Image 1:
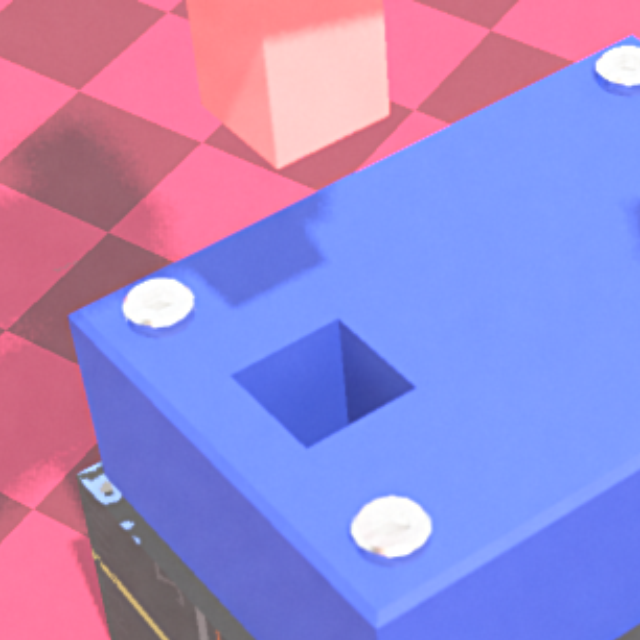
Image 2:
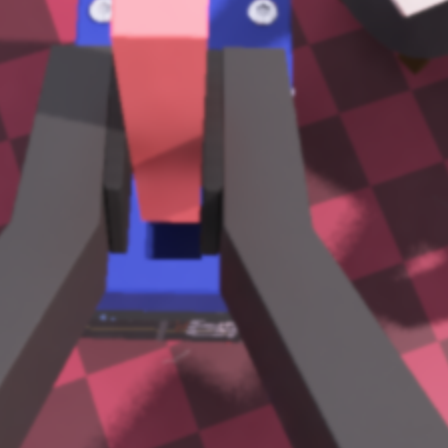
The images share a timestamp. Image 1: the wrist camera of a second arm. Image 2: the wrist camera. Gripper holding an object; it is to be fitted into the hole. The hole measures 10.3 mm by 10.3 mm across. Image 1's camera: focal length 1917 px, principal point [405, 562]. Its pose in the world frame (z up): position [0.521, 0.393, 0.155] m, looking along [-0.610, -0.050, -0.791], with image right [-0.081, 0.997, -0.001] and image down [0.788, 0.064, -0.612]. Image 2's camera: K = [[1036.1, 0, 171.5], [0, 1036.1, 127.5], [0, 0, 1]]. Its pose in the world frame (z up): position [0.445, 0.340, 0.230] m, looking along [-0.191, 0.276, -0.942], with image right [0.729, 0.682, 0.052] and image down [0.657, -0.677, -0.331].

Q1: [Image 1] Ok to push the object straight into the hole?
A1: Yes. It's lined up and straight, so guide it straight in.
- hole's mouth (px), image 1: [322, 381]
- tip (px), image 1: [295, 112]
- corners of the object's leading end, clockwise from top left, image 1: [201, 107], [311, 56], [389, 117], [277, 171]
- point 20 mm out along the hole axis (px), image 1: [300, 170]
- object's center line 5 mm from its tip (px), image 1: [288, 48]
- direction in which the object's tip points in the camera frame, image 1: [0.04, 0.65, 0.76]
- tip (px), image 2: [170, 194]
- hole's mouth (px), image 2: [174, 231]
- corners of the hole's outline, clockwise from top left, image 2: [146, 203], [202, 204], [202, 260], [144, 259]
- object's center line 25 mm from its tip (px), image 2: [168, 143]
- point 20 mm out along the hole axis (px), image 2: [171, 202]
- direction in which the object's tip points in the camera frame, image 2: [0.01, 0.33, 0.94]
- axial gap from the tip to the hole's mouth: 25 mm
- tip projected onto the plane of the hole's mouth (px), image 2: [173, 231]
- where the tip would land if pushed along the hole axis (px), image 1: [323, 380]
